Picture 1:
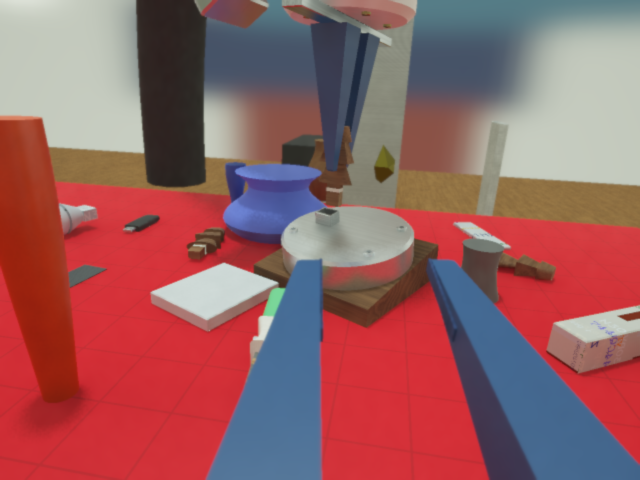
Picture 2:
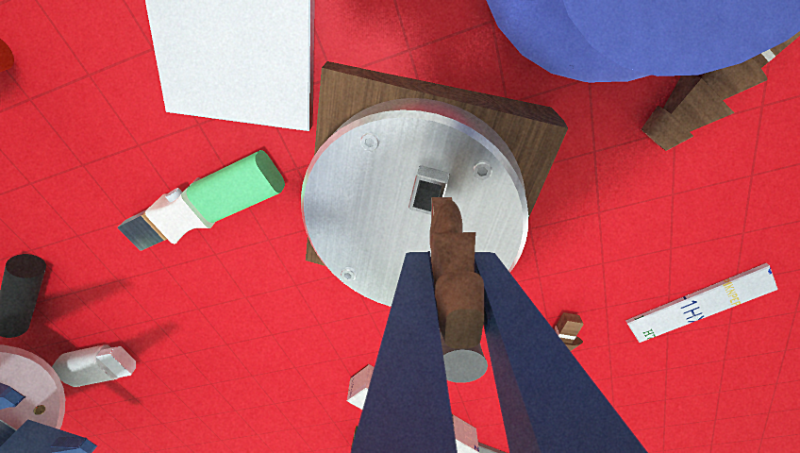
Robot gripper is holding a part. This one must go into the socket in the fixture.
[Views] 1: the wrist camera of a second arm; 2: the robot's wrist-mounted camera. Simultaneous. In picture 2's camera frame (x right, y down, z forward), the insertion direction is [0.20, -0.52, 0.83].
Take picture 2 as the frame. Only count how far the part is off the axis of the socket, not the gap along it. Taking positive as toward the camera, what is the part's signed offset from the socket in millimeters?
-1.8 mm

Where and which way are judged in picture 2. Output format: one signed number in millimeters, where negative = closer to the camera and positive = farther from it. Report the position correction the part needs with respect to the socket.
-1.8

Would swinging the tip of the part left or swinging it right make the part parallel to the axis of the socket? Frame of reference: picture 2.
Right

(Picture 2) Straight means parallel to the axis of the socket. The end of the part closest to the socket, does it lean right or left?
It leans left.

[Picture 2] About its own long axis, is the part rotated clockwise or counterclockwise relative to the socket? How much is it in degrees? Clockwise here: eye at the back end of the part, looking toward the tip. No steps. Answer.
12° counterclockwise

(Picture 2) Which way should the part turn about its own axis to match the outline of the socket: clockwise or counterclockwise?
Clockwise

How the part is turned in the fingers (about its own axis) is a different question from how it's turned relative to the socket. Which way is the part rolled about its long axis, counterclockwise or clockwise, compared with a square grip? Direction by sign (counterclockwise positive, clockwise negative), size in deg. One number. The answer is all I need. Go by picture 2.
1
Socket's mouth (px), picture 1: (327, 211)
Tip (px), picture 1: (333, 205)
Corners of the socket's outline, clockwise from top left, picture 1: (317, 211), (324, 207), (336, 210), (329, 214)
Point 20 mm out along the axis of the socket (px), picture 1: (325, 182)
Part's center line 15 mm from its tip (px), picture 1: (335, 182)
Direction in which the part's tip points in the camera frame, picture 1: [-0.06, 0.95, 0.30]
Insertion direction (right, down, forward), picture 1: [0.06, 0.89, 0.45]
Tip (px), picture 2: (441, 208)
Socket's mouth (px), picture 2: (427, 196)
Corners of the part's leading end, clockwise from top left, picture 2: (432, 197), (451, 197), (449, 219), (431, 220)
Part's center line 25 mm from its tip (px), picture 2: (450, 256)
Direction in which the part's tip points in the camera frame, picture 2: [0.00, -0.55, 0.83]
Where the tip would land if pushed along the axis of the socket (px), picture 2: (441, 205)
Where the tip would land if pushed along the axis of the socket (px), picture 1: (333, 209)

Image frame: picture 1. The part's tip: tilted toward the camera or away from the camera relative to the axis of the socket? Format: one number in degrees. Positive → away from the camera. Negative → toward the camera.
-9

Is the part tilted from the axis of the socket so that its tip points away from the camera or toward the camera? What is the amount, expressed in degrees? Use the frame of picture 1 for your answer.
9° toward
